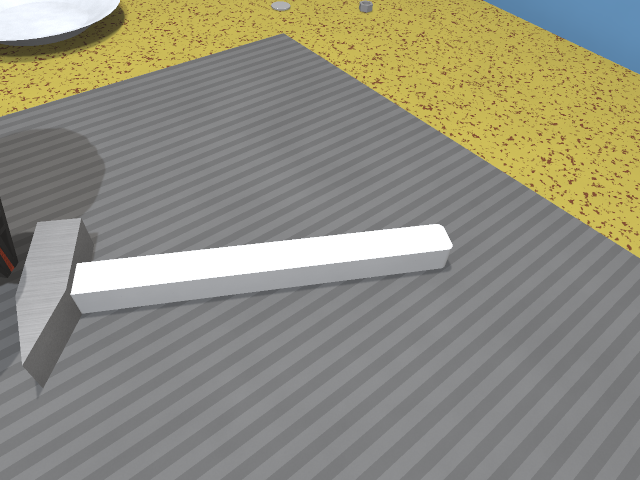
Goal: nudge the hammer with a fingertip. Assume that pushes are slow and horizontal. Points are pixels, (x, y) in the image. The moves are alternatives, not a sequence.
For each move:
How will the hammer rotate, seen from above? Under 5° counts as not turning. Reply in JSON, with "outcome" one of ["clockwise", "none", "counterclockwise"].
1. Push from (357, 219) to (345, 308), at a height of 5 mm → {"outcome": "clockwise"}
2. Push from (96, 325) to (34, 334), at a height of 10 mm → {"outcome": "clockwise"}
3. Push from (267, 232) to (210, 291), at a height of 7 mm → {"outcome": "clockwise"}
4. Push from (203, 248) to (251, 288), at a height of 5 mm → {"outcome": "clockwise"}
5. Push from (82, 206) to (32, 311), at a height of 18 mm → {"outcome": "counterclockwise"}
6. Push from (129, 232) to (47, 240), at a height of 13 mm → {"outcome": "counterclockwise"}
